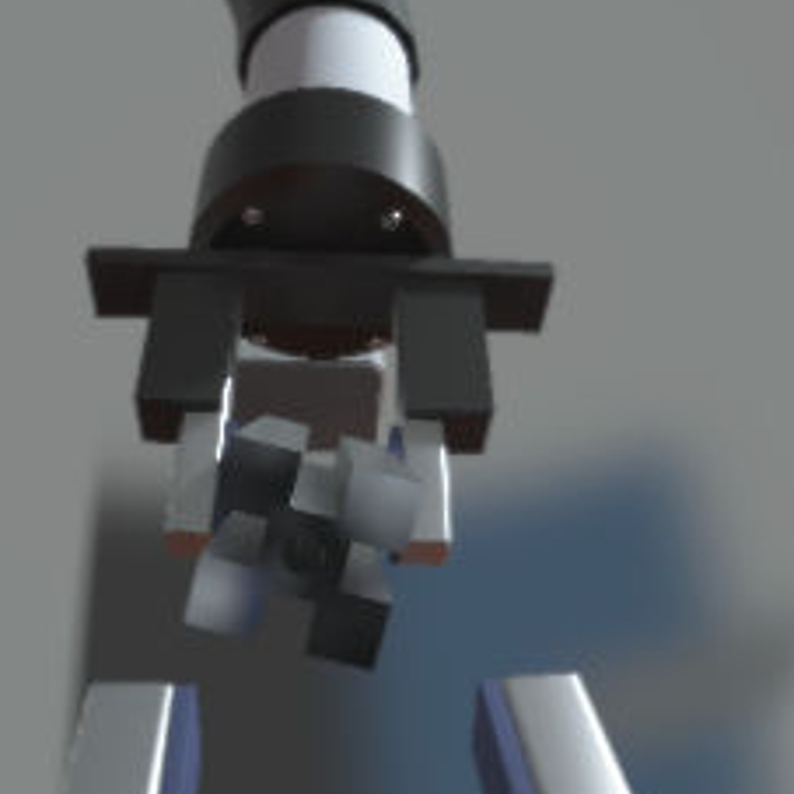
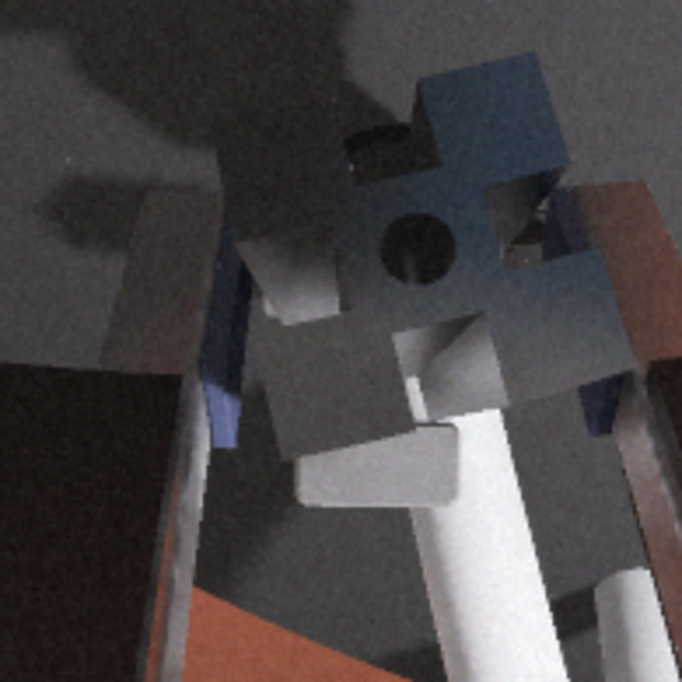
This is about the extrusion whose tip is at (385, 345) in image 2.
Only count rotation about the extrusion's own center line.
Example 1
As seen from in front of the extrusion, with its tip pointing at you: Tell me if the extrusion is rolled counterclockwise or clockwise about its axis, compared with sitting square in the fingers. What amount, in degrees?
13 degrees clockwise
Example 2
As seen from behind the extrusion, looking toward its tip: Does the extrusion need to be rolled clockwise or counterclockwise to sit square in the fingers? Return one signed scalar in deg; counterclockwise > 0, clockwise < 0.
-13
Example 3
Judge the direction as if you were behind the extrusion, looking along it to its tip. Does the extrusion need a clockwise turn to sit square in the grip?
Yes
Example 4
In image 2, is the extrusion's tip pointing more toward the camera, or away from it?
Away
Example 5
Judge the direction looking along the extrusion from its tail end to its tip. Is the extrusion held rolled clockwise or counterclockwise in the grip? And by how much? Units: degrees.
13 degrees counterclockwise
